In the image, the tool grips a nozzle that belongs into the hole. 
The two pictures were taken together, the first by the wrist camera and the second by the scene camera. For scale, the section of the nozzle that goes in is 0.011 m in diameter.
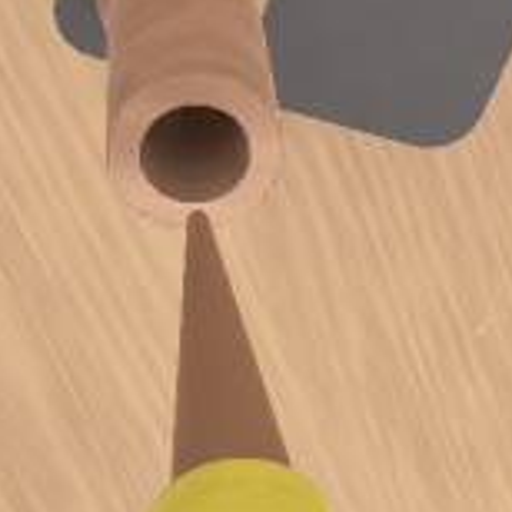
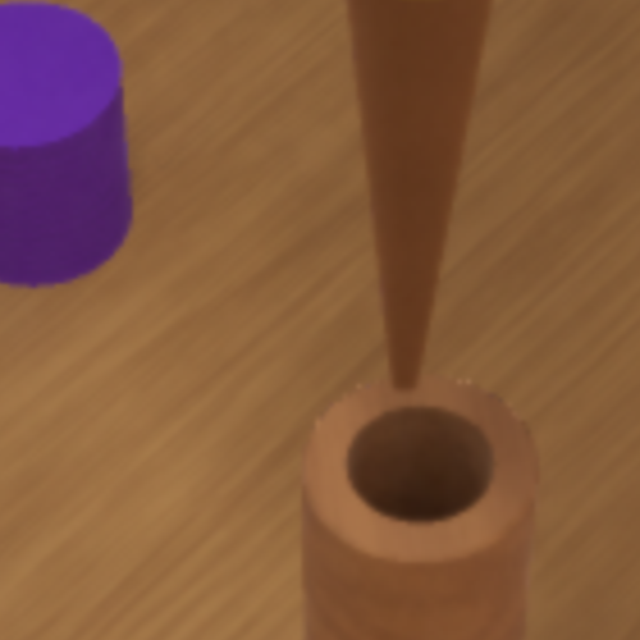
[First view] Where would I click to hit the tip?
[197, 218]
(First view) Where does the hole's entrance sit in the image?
[194, 154]
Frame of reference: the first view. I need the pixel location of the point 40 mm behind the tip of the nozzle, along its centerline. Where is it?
[229, 463]
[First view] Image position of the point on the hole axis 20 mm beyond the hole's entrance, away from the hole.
[202, 249]
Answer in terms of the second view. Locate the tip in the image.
[404, 380]
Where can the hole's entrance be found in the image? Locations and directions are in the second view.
[420, 463]
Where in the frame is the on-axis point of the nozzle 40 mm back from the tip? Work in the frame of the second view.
[418, 5]
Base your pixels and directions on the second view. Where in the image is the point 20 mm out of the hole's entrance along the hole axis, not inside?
[426, 298]
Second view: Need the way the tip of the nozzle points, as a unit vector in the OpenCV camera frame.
[0.05, 0.48, 0.88]
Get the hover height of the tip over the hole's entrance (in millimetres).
11.2 mm
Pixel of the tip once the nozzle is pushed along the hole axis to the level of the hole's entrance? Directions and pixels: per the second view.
[402, 470]
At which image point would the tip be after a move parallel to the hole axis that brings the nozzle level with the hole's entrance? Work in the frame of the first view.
[193, 167]
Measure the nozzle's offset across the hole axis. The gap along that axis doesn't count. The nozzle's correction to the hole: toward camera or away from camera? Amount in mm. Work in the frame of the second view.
Away from camera, 0.7 mm.
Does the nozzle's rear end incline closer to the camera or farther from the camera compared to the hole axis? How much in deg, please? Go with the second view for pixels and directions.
Closer, 2 degrees
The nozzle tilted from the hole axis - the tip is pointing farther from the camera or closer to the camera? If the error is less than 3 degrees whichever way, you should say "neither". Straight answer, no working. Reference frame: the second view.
neither
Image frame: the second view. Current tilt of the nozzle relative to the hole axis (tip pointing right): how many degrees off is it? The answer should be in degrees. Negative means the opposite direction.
0
